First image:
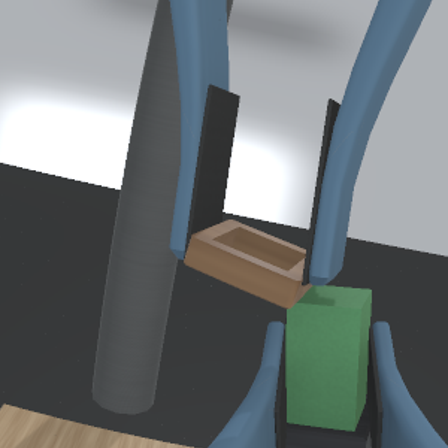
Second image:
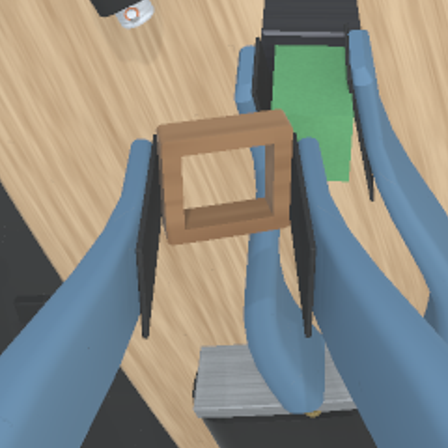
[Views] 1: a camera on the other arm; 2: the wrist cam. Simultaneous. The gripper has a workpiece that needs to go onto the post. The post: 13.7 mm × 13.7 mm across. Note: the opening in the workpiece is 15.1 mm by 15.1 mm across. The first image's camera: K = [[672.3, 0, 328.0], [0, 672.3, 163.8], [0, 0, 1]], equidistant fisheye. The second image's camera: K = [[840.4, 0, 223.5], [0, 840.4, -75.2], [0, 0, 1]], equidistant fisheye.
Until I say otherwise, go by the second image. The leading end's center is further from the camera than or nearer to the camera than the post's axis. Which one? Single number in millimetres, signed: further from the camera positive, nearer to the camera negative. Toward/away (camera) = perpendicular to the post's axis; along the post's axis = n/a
+2.9
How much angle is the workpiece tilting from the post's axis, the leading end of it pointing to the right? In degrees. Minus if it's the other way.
-17
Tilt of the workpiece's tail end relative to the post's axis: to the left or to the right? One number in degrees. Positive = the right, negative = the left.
+17
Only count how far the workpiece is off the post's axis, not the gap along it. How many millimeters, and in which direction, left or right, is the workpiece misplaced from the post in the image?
14.8 mm, left
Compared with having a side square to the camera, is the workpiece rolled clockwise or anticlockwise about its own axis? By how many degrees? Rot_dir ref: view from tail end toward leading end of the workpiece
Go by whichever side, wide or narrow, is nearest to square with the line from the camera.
16 deg clockwise
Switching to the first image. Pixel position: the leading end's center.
(252, 274)
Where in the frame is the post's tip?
(331, 295)
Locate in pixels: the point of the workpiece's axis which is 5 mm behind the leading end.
(261, 250)
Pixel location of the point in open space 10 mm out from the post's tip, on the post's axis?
(333, 244)
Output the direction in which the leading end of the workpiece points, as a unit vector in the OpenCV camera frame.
[-0.33, 0.93, 0.13]
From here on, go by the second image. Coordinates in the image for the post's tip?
(310, 149)
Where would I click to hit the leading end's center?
(221, 168)
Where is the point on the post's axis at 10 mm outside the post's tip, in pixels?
(311, 184)
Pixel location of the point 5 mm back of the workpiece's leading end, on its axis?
(228, 186)
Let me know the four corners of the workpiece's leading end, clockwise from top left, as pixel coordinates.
(155, 123), (283, 107), (281, 208), (162, 225)
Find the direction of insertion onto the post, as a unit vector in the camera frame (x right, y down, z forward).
[0.08, -0.34, 0.94]
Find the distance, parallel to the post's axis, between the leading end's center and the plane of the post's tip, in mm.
3.4 mm
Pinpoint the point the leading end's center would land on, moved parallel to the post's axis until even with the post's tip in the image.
(223, 157)
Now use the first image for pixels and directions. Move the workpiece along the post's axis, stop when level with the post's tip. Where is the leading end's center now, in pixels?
(252, 290)
